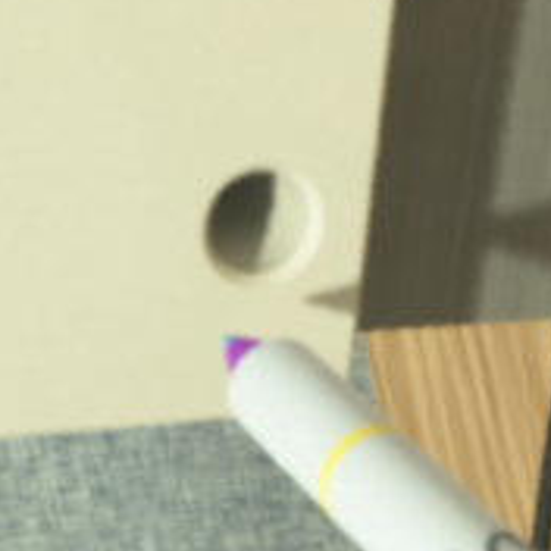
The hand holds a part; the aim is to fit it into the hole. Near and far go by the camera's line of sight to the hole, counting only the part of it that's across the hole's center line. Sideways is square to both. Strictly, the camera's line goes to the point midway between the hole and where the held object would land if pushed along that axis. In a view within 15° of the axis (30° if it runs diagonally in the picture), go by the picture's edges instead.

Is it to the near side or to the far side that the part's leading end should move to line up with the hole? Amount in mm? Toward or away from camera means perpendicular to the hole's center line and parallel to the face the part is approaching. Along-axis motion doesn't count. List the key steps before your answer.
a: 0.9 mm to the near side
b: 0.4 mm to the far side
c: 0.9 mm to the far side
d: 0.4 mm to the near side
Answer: Leading end at (227, 338), hole at (263, 226)
Gap along the axis ≈ 11.9 mm
Pushed straight in, it lands at (187, 298)
Its miss has a component of 6.8 px to the near side
Scale that way ≈ 7.45 px/mm
Offset = 6.8 / 7.45 = 0.9 mm
Final answer: c

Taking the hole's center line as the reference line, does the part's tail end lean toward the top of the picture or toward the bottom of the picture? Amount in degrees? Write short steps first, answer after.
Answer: Leading end at (227, 338)
50 mm back along its center line: (433, 537)
If it were straight, that would be at (430, 544)
The difference has a component of 7.3 px toward the top of the picture
At about 10.36 px/mm, that's 7.3 / 10.36 = 0.7 mm
Its tail end leans asin(0.7 / 50) = 1° that way, so its leading end points toward the bottom of the picture
Final answer: 1° up
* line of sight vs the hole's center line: 32°
